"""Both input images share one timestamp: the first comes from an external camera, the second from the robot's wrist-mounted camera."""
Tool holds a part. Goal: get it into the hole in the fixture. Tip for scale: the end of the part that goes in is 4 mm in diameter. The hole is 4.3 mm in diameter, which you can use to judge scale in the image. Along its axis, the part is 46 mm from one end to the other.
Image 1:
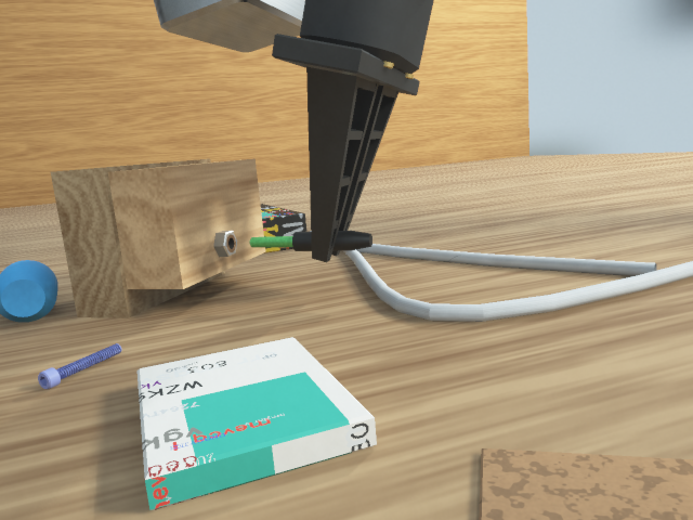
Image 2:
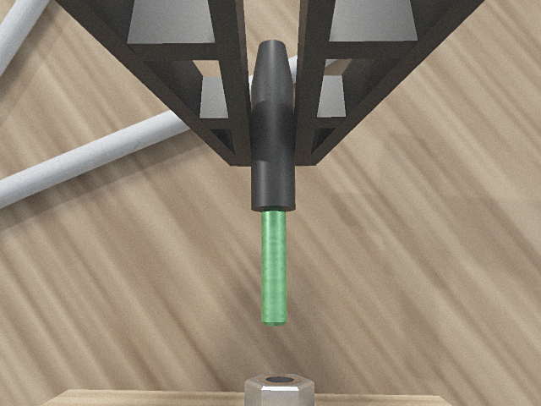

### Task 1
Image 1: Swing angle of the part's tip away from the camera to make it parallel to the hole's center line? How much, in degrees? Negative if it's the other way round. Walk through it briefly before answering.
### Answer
Tip at (251, 242)
30 mm back along its center line: (327, 241)
If it were straight, that would be at (326, 240)
The difference has a component of 0.7 px further from the camera
At about 0.97 px/mm, that's 0.7 / 0.97 = 0.7 mm
Its tail end leans asin(0.7 / 30) = 1° that way, so its tip points nearer to the camera
Final answer: +1
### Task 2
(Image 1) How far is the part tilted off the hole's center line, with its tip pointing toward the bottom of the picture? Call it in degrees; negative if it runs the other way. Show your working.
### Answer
Tip at (251, 242)
30 mm back along its center line: (327, 241)
If it were straight, that would be at (326, 240)
The difference has a component of 0.9 px toward the bottom of the picture
At about 2.8 px/mm, that's 0.9 / 2.8 = 0.3 mm
Its tail end leans asin(0.3 / 30) = 1° that way, so its tip points toward the top of the picture
Final answer: -1
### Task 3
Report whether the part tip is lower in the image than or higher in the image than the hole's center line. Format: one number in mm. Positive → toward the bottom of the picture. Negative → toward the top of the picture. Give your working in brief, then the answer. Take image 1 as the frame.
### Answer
Tip at (251, 242), hole at (231, 243)
Gap along the axis ≈ 8.0 mm
Pushed straight in, it lands at (232, 243)
Its miss has a component of 0.4 px toward the top of the picture
Scale that way ≈ 2.65 px/mm
Offset = 0.4 / 2.65 = 0.2 mm
Final answer: -0.2
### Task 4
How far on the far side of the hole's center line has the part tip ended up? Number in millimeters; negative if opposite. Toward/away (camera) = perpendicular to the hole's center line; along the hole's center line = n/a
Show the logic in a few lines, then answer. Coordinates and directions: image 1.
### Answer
Image 1: tip at (251, 242), hole at (231, 243)
Image 2: tip at (274, 325), hole at (279, 379)
Let g be the gap along the axis, d the offset away from image 1's camera, and s the offset downward in image 1
s ≈ -0.1 mm
In image 1 it looks 7.3 mm out along the axis: 0.87 g + 0.5 d = 7.3
In image 2 it looks -0.9 mm across the axis (right is positive): -0.99 d + 0.15 s = -0.9
Solving: g = 7.9 mm, d = 0.9 mm
Final answer: +0.9
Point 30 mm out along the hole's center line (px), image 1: (304, 241)
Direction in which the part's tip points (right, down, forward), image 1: [-0.96, 0.01, 0.29]
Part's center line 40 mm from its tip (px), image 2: (272, 80)
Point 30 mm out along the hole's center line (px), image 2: (281, 184)
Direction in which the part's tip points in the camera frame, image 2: [0.01, 0.98, -0.17]
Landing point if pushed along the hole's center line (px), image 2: (273, 379)
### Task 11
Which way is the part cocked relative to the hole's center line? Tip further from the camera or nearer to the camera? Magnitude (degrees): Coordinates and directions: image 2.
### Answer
Nearer, 1 degree
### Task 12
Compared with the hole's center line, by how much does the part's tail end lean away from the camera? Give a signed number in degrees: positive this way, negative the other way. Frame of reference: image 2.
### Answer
+1
